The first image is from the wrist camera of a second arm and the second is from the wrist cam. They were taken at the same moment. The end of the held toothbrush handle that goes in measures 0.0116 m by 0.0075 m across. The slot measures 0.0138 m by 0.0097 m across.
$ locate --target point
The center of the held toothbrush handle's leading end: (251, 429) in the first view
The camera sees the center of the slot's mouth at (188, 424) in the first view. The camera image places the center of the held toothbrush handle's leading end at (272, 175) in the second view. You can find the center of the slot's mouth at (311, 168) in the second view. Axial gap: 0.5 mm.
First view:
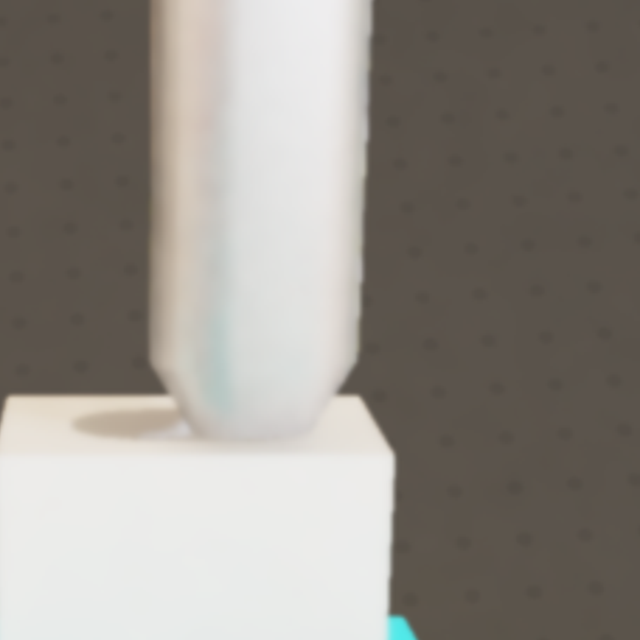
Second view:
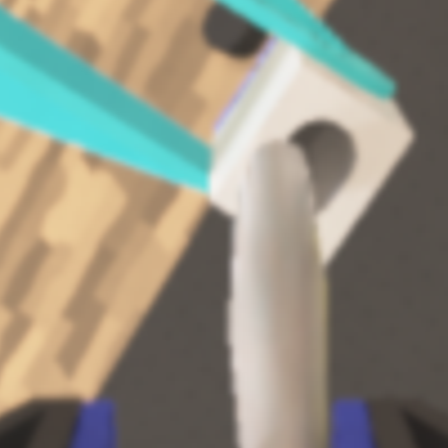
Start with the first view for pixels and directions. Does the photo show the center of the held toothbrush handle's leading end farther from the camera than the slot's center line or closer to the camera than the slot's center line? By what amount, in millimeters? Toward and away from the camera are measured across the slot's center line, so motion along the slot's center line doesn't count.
3.7 mm closer
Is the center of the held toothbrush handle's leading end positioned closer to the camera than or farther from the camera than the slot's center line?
Closer
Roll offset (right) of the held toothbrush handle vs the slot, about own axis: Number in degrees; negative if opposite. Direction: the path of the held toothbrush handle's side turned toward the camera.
13.9
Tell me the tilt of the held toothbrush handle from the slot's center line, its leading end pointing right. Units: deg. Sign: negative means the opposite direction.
-0.1
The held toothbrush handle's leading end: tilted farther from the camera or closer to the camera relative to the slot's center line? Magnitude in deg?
1.2° farther
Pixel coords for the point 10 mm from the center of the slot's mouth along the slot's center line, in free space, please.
(190, 249)
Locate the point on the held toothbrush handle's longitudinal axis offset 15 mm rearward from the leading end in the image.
(258, 156)
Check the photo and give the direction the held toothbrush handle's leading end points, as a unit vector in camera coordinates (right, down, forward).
[0.00, 0.94, 0.34]
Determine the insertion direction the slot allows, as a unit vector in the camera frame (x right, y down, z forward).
[0.00, 0.95, 0.32]
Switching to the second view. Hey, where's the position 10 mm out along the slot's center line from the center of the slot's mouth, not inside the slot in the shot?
(316, 190)
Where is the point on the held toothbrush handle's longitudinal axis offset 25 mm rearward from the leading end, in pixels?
(274, 233)
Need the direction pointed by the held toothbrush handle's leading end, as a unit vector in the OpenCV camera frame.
[0.01, -0.20, 0.98]
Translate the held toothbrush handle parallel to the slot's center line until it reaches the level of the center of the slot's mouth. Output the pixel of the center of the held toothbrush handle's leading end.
(271, 174)
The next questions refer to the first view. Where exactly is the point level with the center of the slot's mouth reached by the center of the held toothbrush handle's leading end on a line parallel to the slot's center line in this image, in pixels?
(251, 437)
